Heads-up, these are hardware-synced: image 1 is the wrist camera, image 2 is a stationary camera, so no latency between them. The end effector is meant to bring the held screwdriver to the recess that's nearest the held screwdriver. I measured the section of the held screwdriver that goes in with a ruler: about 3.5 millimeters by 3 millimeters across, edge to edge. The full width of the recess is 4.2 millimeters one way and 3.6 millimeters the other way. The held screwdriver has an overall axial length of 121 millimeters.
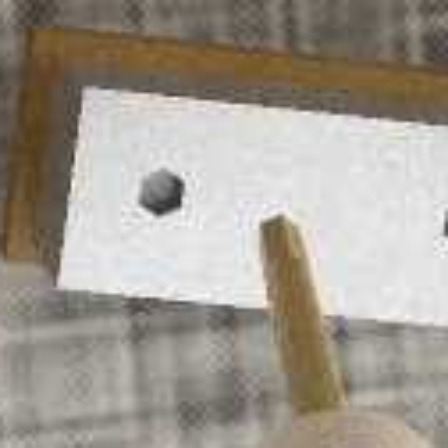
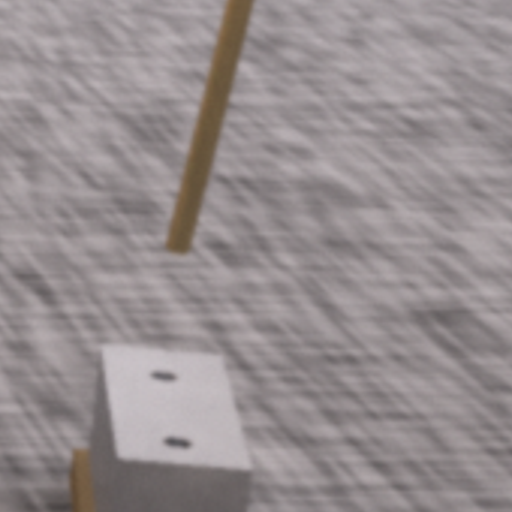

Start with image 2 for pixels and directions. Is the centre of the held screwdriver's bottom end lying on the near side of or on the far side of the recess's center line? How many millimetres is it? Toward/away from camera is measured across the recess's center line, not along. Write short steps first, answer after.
Image 2: leading end at (177, 250), recess at (177, 442)
Image 1: leading end at (278, 235), recess at (162, 193)
Let g be the gap along the axis, d the offset away from image 2's camera, and s the offset to the right in image 2
s ≈ -3.1 mm
In image 2 it looks 24.9 mm out along the axis: 0.94 g + 0.33 d = 24.9
In image 1 it looks 8.1 mm out along the axis: 0.28 g + 0.78 d + 0.56 s = 8.1
Solving: g = 25.2 mm, d = 3.5 mm
=> 3.5 mm to the far side
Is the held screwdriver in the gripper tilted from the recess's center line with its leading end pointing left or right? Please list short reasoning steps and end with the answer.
Leading end at (177, 250)
30 mm back along its center line: (230, 41)
If it were straight, that would be at (203, 28)
The difference has a component of 28.4 px right
At about 7.82 px/mm, that's 28.4 / 7.82 = 3.6 mm
Its back end leans asin(3.6 / 30) = 7° that way, so its leading end points left
=> left
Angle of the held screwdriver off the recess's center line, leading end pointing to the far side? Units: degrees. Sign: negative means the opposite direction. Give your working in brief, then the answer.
If it were straight, the held screwdriver would be seen about 74° from end-on
It's seen about 66° from end-on
Its back end leans 74 - 66 = 8° to the near side, so its leading end points to the far side
=> 8
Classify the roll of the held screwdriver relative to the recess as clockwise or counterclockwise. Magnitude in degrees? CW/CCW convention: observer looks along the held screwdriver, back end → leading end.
1° counterclockwise
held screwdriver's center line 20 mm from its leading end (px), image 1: (300, 328)
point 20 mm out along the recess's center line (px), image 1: (209, 248)
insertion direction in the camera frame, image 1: [-0.10, -0.14, 0.98]
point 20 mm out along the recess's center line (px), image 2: (194, 298)
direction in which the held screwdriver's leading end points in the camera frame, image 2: [-0.20, 0.90, 0.39]
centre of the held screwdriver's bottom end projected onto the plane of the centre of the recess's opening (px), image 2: (155, 431)
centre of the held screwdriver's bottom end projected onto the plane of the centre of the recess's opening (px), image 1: (209, 167)
